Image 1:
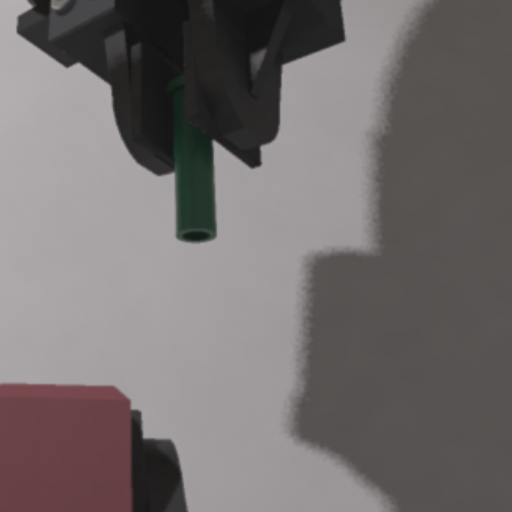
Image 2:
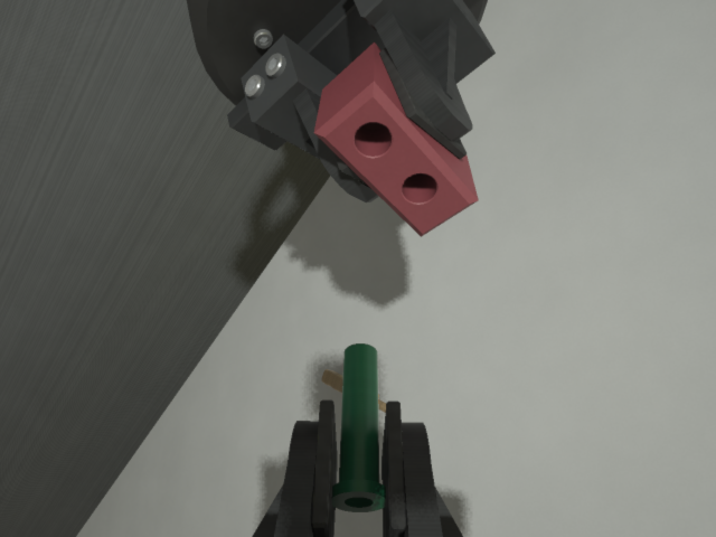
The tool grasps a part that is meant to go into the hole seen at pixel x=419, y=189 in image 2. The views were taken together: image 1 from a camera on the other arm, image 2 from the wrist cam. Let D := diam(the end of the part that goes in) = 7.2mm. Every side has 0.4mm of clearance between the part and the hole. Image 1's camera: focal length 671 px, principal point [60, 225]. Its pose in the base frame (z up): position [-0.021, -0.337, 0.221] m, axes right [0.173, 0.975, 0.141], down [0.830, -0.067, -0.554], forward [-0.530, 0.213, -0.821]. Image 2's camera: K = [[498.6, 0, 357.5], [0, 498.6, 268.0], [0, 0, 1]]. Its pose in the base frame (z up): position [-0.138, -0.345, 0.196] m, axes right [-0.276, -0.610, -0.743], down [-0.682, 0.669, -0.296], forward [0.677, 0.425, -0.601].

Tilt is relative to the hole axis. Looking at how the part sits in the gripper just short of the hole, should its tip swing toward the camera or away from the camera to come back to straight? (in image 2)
Its tip should swing 3° away from the camera.

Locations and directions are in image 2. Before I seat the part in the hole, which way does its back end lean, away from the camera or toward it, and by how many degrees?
Away from the camera, by 3 degrees.

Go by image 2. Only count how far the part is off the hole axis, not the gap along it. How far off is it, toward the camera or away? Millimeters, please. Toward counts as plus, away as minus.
-21 mm

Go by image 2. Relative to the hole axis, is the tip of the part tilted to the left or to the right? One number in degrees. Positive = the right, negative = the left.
-1

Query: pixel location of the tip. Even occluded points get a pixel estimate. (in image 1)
[196, 236]

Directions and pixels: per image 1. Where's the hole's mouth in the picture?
[54, 399]

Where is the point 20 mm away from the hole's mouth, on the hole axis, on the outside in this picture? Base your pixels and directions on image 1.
[57, 271]

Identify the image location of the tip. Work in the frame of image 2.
[360, 353]

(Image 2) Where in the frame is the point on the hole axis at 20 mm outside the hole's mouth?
[426, 246]

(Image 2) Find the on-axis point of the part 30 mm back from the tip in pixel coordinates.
[358, 498]

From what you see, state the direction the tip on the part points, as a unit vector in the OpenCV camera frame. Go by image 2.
[0.01, -0.71, 0.70]

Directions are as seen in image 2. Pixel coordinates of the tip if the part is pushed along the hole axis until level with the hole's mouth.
[363, 261]

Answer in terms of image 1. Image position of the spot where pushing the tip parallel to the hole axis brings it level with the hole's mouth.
[203, 407]

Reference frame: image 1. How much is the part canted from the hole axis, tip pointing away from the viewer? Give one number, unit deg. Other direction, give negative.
-3

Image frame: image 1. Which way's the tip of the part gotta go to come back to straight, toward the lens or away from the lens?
Away
